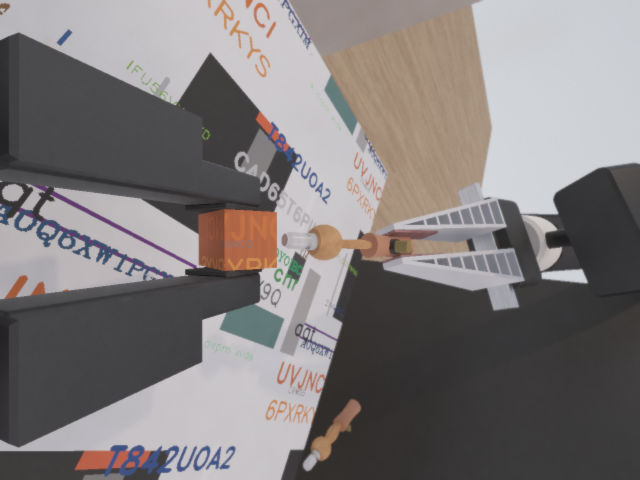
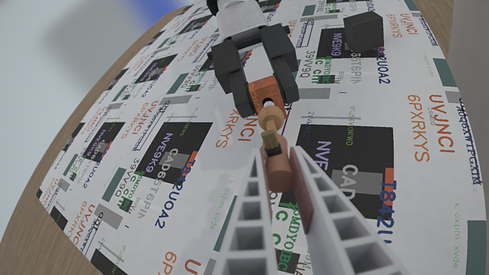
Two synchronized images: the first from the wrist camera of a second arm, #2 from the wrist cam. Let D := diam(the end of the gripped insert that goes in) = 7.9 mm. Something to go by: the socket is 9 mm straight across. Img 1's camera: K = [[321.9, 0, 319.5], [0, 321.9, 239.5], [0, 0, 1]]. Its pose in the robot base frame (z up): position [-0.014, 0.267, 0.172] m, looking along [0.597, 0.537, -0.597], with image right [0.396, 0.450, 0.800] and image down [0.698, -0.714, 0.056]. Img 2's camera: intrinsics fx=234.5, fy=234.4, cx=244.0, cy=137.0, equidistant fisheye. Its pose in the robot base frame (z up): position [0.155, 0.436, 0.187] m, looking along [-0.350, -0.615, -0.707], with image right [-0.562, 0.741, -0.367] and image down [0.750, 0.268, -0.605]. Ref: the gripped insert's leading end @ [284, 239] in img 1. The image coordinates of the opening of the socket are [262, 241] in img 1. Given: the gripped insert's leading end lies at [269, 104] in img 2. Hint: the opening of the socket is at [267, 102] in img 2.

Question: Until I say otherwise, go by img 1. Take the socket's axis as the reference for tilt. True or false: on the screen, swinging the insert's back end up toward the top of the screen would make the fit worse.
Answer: False

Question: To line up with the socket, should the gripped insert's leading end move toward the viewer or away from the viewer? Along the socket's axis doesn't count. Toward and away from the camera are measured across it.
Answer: away

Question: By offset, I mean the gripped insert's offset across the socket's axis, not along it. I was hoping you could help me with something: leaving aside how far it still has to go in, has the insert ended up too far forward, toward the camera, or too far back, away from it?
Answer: forward
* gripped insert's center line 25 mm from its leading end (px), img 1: [328, 242]
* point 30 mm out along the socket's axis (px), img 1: [318, 240]
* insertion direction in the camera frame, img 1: [-0.81, 0.00, -0.59]
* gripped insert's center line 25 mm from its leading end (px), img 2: [271, 120]
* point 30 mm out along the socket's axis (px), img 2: [272, 119]
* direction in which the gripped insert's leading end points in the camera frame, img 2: [0.03, -0.53, 0.85]
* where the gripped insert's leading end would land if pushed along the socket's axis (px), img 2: [267, 100]
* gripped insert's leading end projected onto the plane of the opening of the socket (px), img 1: [264, 239]

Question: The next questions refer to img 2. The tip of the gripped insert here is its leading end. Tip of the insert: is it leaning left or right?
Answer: Right.
